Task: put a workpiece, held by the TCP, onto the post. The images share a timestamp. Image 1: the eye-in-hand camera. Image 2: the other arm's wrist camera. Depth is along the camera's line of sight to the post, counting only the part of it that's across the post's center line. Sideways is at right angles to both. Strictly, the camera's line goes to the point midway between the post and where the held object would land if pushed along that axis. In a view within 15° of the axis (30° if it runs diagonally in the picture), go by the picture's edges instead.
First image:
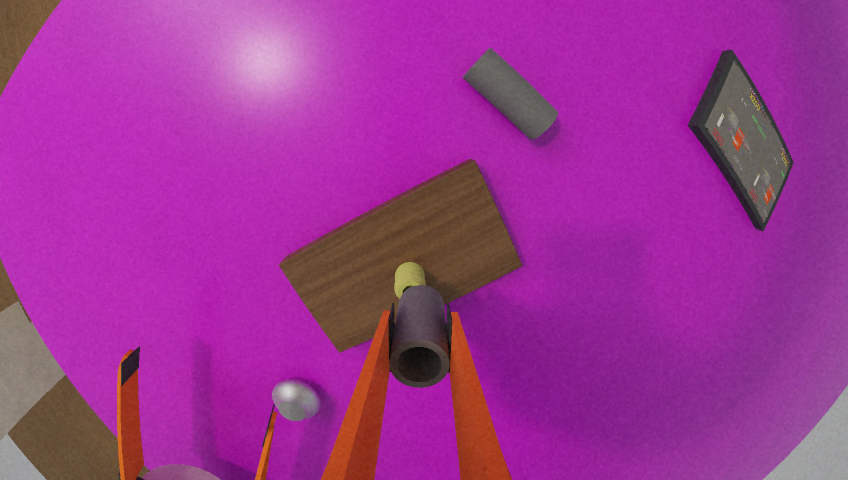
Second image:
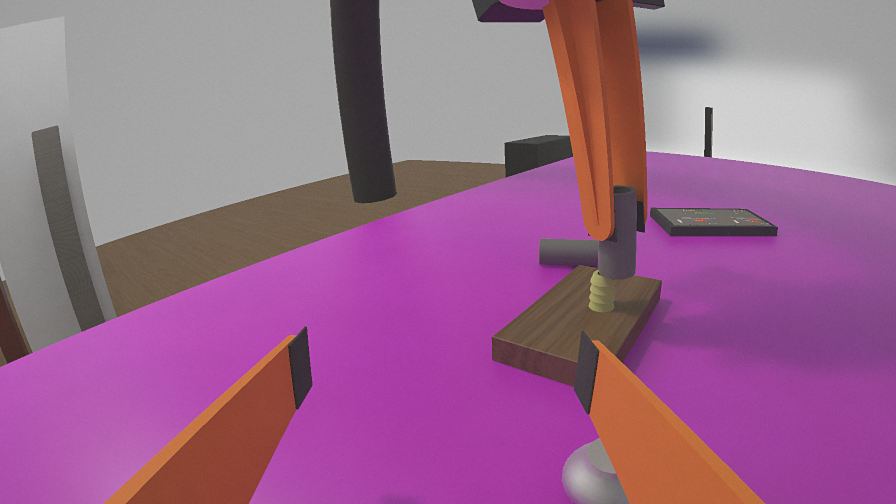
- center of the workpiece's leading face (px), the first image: (421, 305)
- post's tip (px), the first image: (410, 292)
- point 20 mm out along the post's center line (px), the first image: (412, 316)
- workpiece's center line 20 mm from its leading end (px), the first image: (420, 330)
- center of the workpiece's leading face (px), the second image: (617, 271)
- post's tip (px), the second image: (604, 273)
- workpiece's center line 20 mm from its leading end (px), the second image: (617, 233)
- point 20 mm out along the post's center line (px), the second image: (606, 235)
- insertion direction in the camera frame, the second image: [0.07, 0.94, 0.33]
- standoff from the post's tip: 1.6 mm
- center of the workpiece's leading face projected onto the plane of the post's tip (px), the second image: (616, 274)
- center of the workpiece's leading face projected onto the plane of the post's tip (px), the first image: (421, 303)
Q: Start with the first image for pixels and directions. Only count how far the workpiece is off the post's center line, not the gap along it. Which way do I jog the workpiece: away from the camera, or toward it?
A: toward
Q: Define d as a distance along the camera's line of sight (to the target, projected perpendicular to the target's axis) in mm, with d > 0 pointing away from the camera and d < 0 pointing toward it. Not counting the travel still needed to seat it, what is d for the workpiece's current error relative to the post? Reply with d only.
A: 5.3
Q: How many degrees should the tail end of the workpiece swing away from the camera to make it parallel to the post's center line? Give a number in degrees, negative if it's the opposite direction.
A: 1
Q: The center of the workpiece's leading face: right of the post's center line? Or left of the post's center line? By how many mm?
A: 3.9 mm right
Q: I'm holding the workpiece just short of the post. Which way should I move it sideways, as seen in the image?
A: Left.
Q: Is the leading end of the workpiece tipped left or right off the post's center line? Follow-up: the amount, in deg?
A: 4° right
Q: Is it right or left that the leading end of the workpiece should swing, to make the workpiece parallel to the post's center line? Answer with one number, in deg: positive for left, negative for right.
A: 4
